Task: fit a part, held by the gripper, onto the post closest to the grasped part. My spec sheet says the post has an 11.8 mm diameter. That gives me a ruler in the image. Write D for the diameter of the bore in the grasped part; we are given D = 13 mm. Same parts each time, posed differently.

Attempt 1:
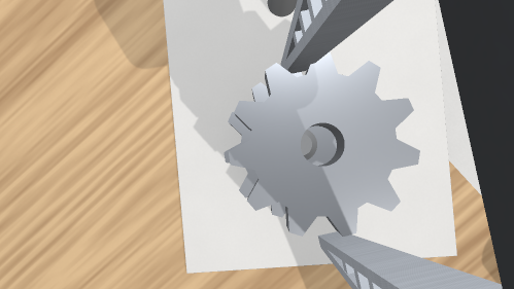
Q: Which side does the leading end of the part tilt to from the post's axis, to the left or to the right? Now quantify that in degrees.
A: 0°

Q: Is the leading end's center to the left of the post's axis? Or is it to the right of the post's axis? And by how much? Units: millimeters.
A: Right, 4.2 mm

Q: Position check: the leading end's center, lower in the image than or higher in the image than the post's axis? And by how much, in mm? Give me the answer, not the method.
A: Lower, 0.7 mm
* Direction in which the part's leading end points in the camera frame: [0.10, -0.01, 1.00]

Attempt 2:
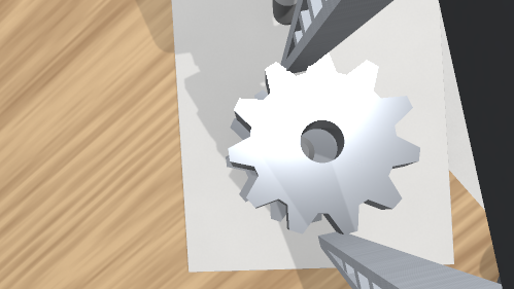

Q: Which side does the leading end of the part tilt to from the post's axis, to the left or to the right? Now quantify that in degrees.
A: Left, 2°

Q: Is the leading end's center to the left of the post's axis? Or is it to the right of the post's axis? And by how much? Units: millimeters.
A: Right, 5.6 mm

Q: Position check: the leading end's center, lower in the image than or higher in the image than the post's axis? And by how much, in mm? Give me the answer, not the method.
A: Higher, 1.4 mm
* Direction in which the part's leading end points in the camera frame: [0.11, 0.11, 0.99]

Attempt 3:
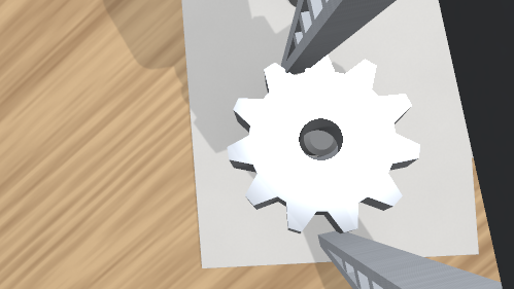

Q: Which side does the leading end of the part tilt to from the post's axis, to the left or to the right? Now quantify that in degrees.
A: Right, 2°

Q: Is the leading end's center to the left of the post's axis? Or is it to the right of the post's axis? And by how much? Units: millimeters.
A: Left, 2.2 mm

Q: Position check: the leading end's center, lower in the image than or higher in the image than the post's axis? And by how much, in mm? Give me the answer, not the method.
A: Lower, 3.9 mm
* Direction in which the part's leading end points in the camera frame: [0.15, 0.18, 0.97]

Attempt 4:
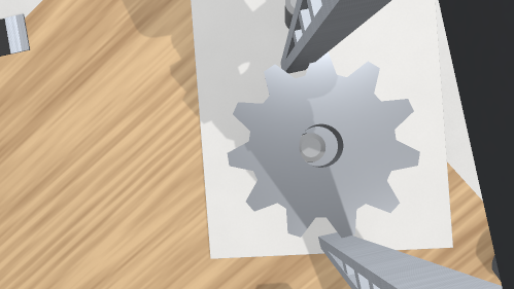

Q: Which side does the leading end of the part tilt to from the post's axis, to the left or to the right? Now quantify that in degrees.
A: 0°

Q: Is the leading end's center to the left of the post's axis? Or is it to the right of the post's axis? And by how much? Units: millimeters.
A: 0.0 mm

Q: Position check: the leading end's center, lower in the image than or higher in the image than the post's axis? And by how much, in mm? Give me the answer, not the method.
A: 0.0 mm
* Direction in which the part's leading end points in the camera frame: [0.15, -0.02, 0.99]

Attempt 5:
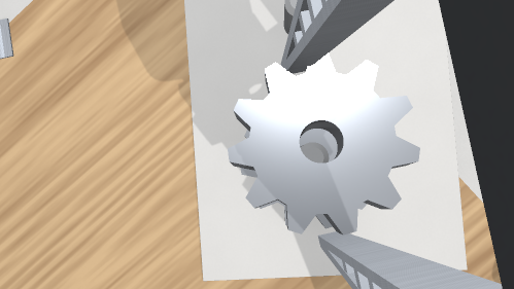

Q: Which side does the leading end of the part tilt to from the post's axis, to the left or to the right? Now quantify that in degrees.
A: 0°

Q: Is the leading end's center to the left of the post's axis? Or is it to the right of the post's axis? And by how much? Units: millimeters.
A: Right, 0.1 mm

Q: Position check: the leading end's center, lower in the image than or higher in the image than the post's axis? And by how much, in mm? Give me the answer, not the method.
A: Higher, 2.4 mm
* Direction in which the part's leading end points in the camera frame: [0.13, 0.09, 0.99]

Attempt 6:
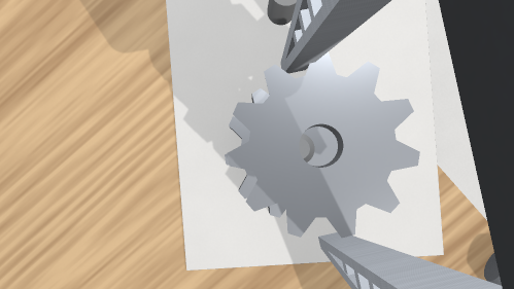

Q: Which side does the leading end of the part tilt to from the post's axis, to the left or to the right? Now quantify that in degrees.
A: Right, 4°

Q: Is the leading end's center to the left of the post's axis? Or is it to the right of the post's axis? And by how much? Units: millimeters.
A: Right, 3.8 mm

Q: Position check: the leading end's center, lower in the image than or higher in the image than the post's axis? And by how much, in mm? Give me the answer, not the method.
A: Higher, 0.6 mm
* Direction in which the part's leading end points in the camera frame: [0.15, -0.02, 0.99]
